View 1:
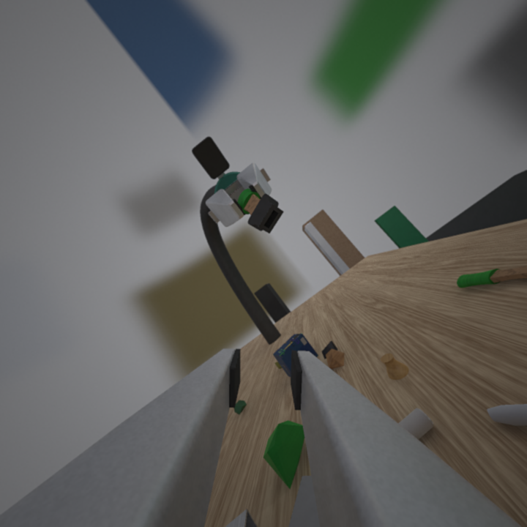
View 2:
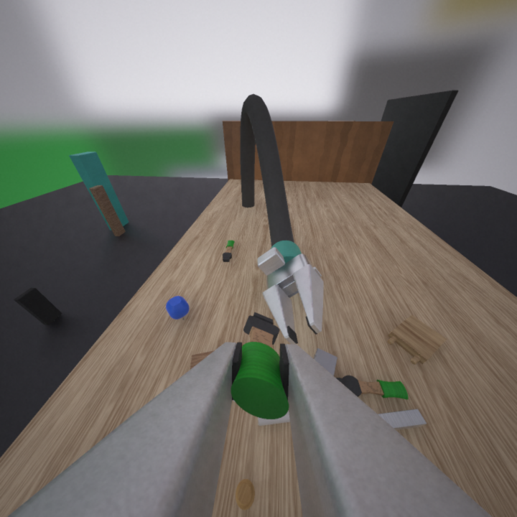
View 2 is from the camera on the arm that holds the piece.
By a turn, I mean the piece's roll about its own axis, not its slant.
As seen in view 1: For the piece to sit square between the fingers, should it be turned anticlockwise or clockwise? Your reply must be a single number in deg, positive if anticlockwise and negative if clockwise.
-21

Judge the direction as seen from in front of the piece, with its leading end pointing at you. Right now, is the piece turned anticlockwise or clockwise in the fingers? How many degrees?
anticlockwise, 21°
